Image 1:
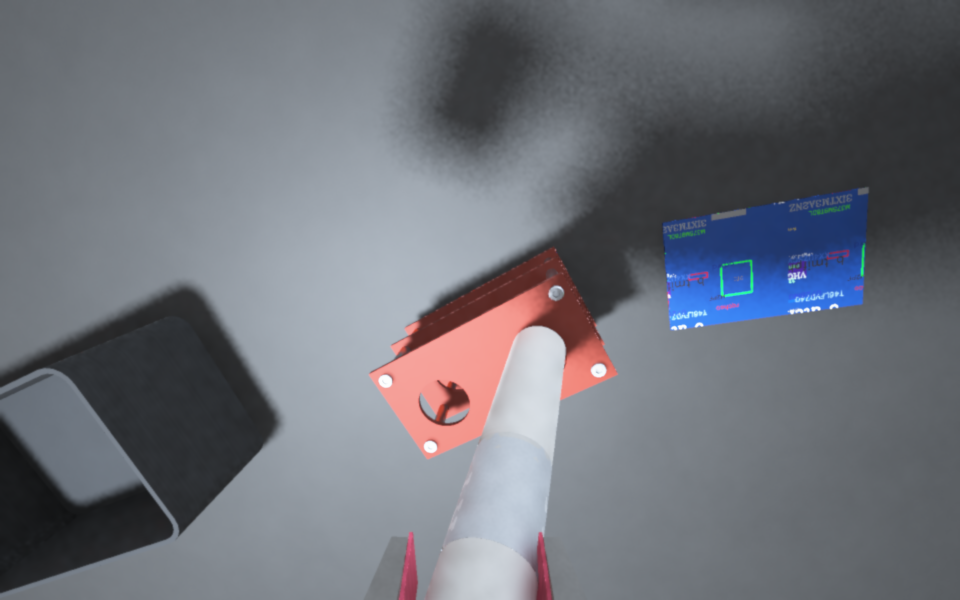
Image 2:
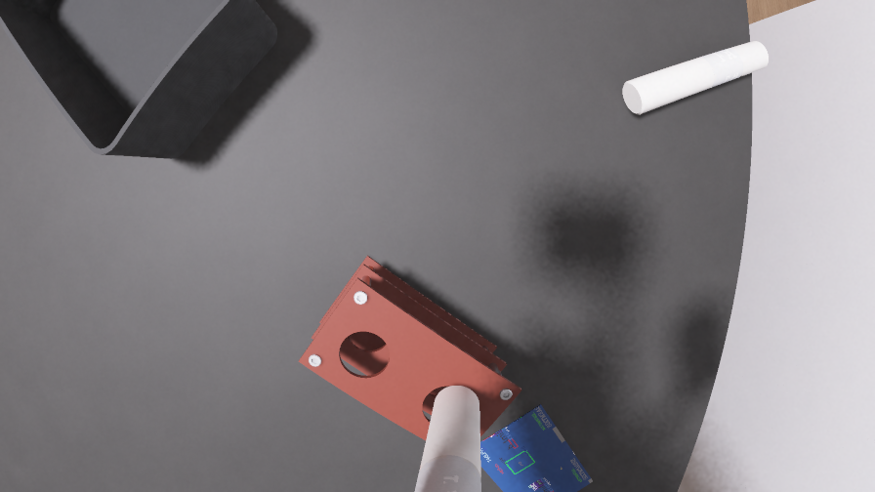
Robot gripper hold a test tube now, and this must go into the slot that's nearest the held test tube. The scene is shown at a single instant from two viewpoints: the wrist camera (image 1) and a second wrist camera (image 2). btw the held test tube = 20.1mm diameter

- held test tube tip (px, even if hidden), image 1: [539, 348]
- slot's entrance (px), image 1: [538, 358]
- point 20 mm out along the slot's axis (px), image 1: [540, 382]
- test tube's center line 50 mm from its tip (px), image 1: [518, 438]
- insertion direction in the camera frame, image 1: [0.11, -0.29, 0.95]
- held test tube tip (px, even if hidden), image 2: [456, 404]
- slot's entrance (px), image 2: [446, 407]
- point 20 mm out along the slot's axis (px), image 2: [451, 430]
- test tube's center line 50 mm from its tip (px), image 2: [450, 465]
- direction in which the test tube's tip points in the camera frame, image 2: [0.08, -0.07, 0.99]
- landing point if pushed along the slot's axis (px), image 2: [456, 403]
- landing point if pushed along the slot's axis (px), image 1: [538, 346]
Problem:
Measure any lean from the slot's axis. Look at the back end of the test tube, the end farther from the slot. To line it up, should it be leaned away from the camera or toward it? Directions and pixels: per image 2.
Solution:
Away
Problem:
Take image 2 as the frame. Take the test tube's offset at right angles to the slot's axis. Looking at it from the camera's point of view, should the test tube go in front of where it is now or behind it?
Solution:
behind
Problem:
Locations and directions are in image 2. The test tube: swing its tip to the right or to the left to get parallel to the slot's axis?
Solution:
left
